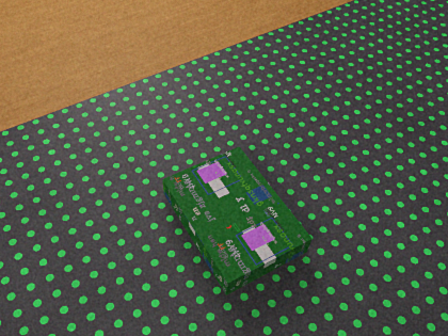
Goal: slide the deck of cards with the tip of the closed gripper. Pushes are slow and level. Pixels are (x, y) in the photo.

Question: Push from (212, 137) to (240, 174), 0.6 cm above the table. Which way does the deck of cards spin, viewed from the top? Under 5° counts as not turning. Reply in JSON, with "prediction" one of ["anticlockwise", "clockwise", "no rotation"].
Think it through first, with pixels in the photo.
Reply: In the photo, it goes mostly down.
The center of mass is at (233, 214).
The push's line passes right of the center of mass.
Pushing down, right of the center of mass, turns it clockwise.
Answer: {"prediction": "clockwise"}
